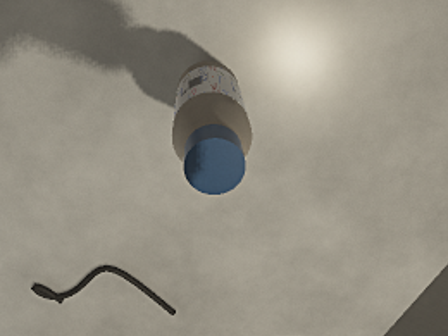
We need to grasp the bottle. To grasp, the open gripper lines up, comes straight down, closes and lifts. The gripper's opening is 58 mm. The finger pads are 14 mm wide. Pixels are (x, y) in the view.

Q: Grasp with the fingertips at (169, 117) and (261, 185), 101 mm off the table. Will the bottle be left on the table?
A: No.
